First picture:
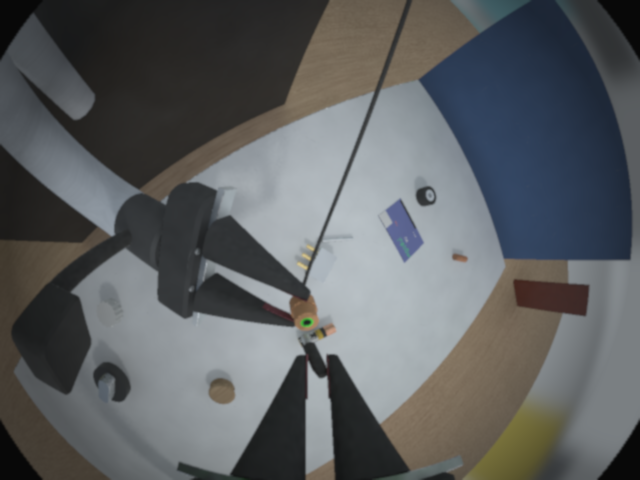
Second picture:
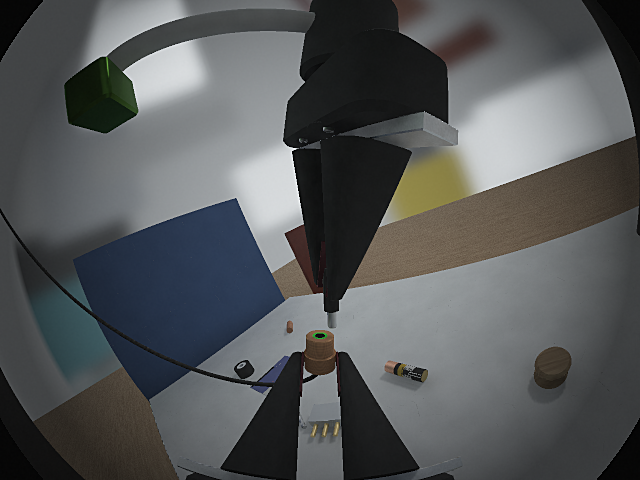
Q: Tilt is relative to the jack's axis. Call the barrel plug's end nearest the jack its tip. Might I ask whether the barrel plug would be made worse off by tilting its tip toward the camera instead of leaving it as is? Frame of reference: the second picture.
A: Yes
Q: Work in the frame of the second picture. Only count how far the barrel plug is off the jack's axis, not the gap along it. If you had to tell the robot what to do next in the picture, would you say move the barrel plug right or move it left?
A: I'd say move it left.
